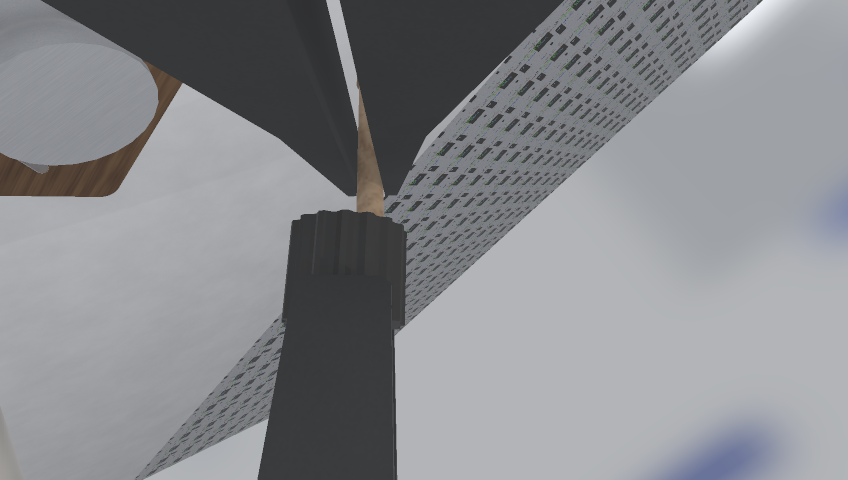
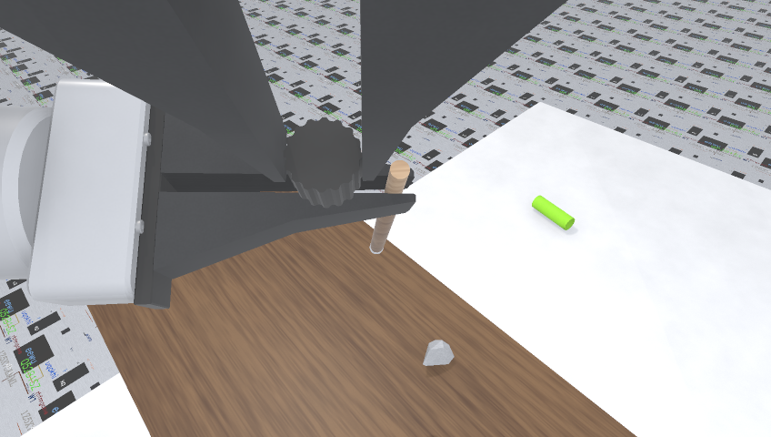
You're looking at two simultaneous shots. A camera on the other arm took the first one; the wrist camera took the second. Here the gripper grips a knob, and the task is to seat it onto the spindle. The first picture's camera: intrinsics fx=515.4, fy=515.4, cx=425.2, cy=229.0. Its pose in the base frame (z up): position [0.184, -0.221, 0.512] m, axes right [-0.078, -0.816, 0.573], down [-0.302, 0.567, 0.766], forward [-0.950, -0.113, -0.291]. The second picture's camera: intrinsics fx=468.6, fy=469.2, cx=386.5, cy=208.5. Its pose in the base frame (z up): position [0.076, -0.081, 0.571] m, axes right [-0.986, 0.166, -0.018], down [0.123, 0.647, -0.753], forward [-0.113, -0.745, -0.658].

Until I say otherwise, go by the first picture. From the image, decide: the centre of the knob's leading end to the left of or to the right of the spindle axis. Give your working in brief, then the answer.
Leading end at (349, 230), spindle at (369, 251)
Gap along the axis ≈ 2.6 mm
Pushed straight on, it lands at (349, 219)
Its miss has a component of 19.9 px to the left
Scale that way ≈ 4.06 px/mm
Offset = 19.9 / 4.06 = 4.9 mm
Answer: Left
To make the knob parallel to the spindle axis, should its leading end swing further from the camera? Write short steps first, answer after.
If it were straight, the knob would be seen about 72° from end-on
It's seen about 71° from end-on
Its tail end leans 72 - 71 = 1° nearer to the camera, so its leading end points further from the camera
Answer: No
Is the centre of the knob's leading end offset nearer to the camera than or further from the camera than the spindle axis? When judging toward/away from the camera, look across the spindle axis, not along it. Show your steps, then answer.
The first picture: leading end at (349, 230), spindle at (369, 251)
The second picture: leading end at (327, 174), spindle at (400, 169)
Let g be the gap along the axis, d the offset away from the first picture's camera, and s the offset to the right in the first picture
s ≈ -4.9 mm
In the first picture it looks -4.5 mm out along the axis: 0.96 g + 0.27 d = -4.5
In the second picture it looks -24.6 mm across the axis (right is positive): 0.97 d - 0.23 s = -24.6
Solving: g = 2.8 mm, d = -26.5 mm
Answer: Nearer
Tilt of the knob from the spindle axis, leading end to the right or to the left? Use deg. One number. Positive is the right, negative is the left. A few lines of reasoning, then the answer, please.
Leading end at (349, 230)
10 mm back along its center line: (346, 274)
If it were straight, that would be at (348, 274)
The difference has a component of 1.5 px to the left
At about 4.68 px/mm, that's 1.5 / 4.68 = 0.3 mm
Its tail end leans asin(0.3 / 10) = 2° that way, so its leading end points to the right
Answer: 2
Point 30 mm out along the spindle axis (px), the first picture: (367, 364)
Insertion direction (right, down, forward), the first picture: [-0.02, -0.95, 0.30]
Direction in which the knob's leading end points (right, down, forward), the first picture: [0.01, -0.94, 0.34]
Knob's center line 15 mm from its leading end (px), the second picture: (324, 160)
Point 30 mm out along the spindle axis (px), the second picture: (410, 136)
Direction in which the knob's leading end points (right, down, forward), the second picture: [-0.05, 0.23, 0.97]
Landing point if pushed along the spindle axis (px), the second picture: (328, 176)
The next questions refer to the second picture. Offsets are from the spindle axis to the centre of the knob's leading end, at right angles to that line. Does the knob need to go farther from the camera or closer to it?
Farther from the camera, by 5.4 mm.
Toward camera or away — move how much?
5.4 mm away from the camera.
